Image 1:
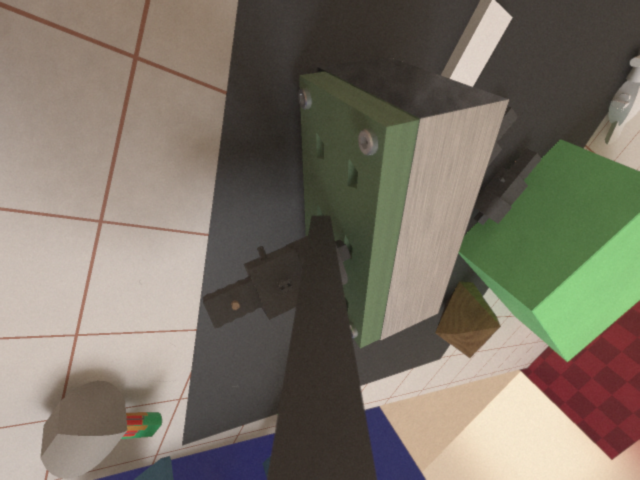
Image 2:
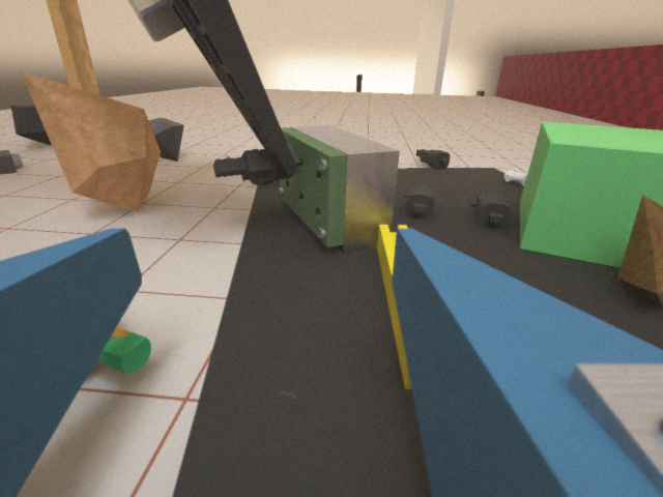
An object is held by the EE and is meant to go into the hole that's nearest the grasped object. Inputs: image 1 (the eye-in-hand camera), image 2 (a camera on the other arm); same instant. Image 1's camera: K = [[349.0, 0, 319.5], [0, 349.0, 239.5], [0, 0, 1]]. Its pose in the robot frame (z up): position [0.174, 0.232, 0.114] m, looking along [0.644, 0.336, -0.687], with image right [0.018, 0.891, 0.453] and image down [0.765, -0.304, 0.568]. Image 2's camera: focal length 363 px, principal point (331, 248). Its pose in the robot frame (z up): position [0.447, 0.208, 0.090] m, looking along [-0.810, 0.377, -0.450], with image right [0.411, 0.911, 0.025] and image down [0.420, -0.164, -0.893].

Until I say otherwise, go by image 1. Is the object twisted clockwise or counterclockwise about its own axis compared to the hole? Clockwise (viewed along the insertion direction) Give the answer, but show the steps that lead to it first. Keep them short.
Across its tip, its midline runs from (342, 239) to (349, 260)
Matched to the hole, that would run from (345, 242) to (346, 258)
So it's rolled about 32° counterclockwise
Answer: Counterclockwise
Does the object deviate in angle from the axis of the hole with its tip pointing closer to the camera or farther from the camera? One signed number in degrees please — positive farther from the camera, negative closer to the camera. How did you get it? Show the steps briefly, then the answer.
If it were straight, the object would be seen about 66° from end-on
It's seen about 70° from end-on
Its back end leans 70 - 66 = 4° farther from the camera, so its tip points closer to the camera
Answer: -4
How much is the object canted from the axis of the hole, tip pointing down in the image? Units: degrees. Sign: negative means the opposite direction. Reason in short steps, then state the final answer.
Tip at (346, 250)
30 mm back along its center line: (260, 288)
If it were straight, that would be at (258, 280)
The difference has a component of 8.3 px down in the image
At about 3.35 px/mm, that's 8.3 / 3.35 = 2.5 mm
Its back end leans asin(2.5 / 30) = 5° that way, so its tip points up in the image
Answer: -5
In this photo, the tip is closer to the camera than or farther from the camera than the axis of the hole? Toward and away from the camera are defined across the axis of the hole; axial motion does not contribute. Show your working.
Image 1: tip at (346, 250), hole at (348, 249)
Image 2: tip at (297, 161), hole at (301, 163)
Let g be the gap along the axis, d the offset away from image 1's camera, and s the offset downward in image 1
s ≈ 0.2 mm
In image 1 it looks 0.8 mm out along the axis: 0.91 g + 0.41 d = 0.8
In image 2 it looks -1.4 mm across the axis (down is positive): 0.85 d - 0.53 s = -1.4
Solving: g = 1.6 mm, d = -1.5 mm
Answer: Closer
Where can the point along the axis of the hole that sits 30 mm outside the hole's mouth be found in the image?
(262, 279)
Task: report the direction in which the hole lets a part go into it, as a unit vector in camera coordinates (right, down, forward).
[0.89, -0.29, 0.35]
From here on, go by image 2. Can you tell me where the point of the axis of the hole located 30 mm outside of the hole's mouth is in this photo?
(248, 167)
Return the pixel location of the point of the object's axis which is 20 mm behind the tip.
(264, 164)
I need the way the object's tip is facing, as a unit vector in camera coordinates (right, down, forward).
[0.87, -0.19, 0.46]
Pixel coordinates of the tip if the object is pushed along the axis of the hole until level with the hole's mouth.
(300, 160)
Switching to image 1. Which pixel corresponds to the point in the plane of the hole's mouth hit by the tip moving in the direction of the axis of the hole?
(350, 248)
